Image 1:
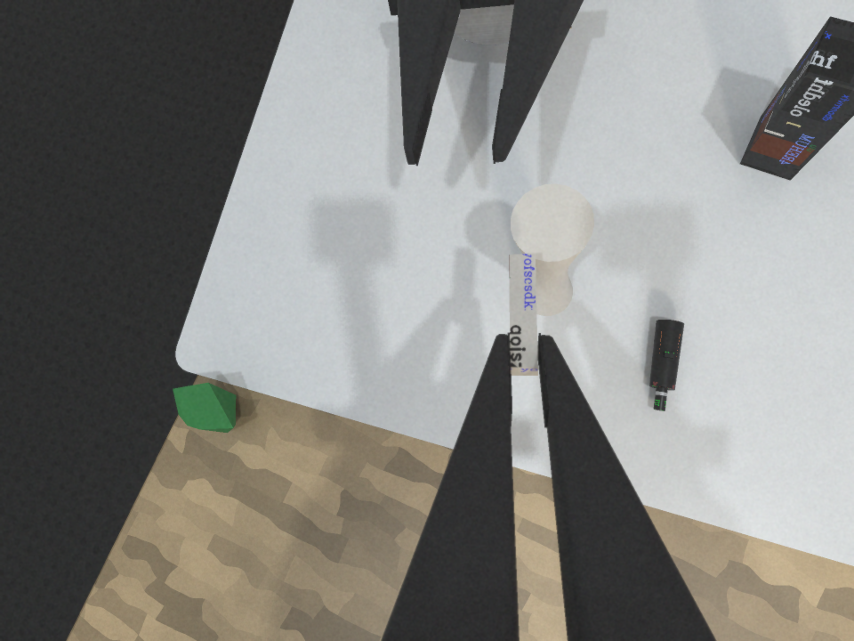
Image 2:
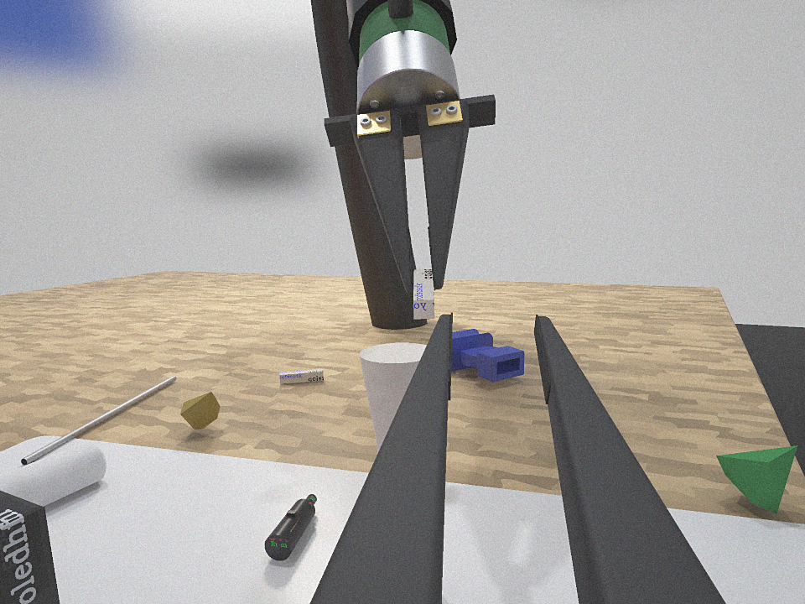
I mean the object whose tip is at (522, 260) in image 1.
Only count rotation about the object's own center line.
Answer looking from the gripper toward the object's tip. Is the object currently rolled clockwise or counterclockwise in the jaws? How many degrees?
Counterclockwise, 5°
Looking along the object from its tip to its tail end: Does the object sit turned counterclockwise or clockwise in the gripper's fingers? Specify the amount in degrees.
Clockwise, 5°
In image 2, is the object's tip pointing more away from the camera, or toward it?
Toward
